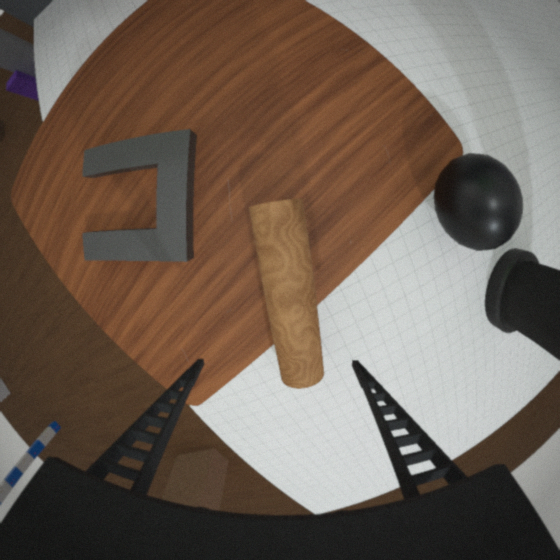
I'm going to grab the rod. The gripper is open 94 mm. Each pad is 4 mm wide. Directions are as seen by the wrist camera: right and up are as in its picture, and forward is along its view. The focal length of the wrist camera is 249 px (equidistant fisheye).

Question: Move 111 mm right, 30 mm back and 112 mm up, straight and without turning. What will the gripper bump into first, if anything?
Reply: The ball

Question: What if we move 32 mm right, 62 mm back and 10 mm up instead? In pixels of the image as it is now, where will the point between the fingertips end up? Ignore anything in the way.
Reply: [359, 391]

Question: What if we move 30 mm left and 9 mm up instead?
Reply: [228, 350]

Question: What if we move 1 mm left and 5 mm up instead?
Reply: [275, 357]

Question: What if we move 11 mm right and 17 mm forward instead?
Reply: [293, 356]

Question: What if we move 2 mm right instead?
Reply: [281, 364]

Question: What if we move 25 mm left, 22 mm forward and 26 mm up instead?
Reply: [241, 317]

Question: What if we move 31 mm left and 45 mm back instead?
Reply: [209, 393]

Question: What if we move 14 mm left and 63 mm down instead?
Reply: [258, 444]
